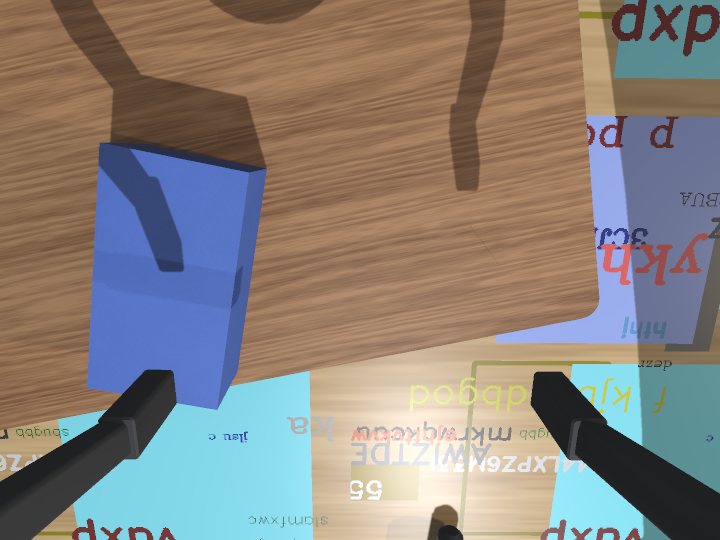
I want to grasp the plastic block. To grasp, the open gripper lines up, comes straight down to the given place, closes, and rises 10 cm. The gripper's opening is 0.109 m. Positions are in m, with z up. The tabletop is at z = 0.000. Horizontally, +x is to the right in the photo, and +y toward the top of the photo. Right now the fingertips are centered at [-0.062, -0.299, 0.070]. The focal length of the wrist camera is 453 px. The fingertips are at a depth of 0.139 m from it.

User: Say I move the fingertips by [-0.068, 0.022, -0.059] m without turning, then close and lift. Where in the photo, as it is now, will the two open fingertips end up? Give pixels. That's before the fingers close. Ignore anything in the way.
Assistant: [61, 269] and [321, 270]

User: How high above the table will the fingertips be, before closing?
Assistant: 0.011 m

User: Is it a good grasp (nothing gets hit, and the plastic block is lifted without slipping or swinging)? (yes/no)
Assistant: yes
